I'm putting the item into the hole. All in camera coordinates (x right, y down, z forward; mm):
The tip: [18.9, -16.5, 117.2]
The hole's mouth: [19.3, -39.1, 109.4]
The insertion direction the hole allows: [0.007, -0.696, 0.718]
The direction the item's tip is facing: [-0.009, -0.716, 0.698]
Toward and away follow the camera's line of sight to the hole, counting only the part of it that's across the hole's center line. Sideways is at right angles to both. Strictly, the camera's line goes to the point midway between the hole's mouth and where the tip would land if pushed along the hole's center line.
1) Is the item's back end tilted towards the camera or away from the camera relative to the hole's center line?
away

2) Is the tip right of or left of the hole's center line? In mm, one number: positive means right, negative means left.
-6.7

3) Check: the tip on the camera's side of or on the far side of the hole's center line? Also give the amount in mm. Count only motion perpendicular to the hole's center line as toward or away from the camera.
20.6 mm to the far side

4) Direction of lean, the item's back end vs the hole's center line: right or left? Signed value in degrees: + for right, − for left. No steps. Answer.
0
